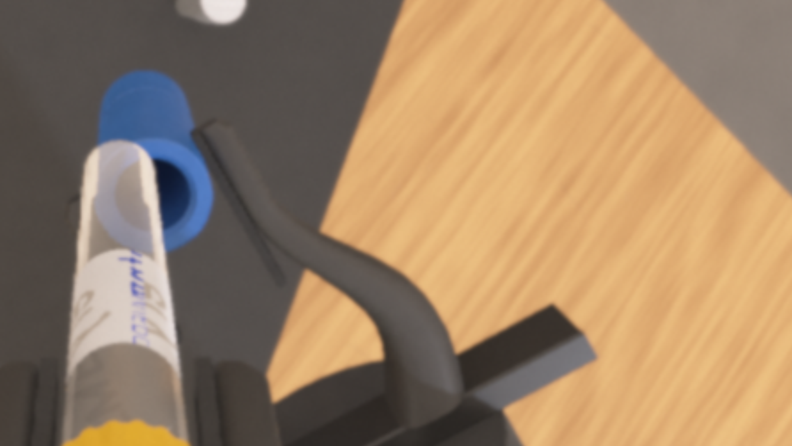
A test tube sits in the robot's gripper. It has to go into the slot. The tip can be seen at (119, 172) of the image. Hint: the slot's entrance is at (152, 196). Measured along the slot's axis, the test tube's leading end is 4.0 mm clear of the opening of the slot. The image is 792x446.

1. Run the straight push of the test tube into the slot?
Not yet. Tilt the test tube's back end 3° toward the camera, pivoting on its tip. Shift the test tube 5.4 mm right and 5.6 mm away from the camera. Then slide it straight in.
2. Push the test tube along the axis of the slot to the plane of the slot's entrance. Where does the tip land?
(119, 165)
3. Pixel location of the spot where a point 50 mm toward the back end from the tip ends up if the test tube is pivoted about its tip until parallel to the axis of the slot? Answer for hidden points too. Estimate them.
(118, 294)
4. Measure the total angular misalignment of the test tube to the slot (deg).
3°
